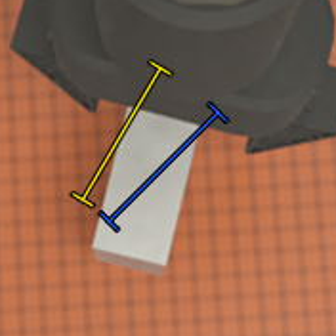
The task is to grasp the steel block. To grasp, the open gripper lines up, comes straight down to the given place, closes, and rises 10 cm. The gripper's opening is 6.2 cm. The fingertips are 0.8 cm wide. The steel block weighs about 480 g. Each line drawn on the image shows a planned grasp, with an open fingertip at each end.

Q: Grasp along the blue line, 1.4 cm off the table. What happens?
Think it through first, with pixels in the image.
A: Open fingertips: (109, 221) and (218, 112)
Way in: a finger hits the steel block at (100, 215).
Answer: A finger hits the steel block on the way in.
